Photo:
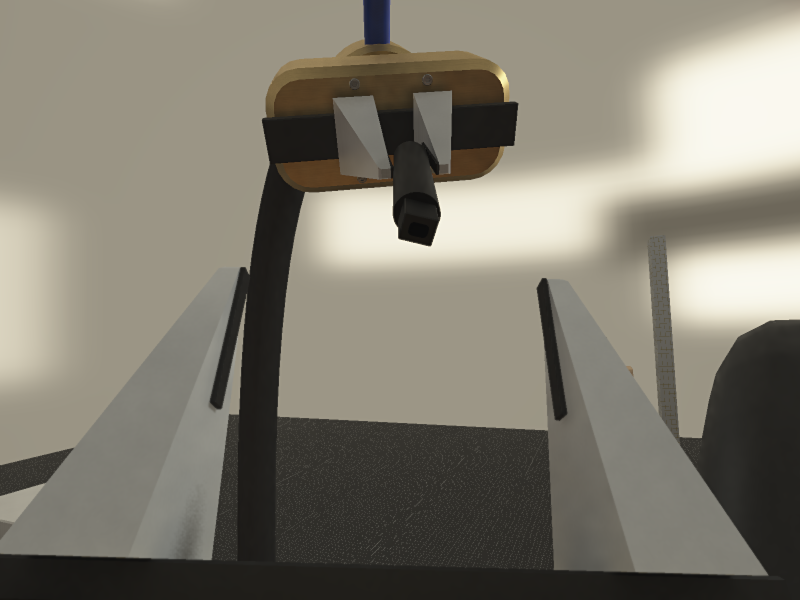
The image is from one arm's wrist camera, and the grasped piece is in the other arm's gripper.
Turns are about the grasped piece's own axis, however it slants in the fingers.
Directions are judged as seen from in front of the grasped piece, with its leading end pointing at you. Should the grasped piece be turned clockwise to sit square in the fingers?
No
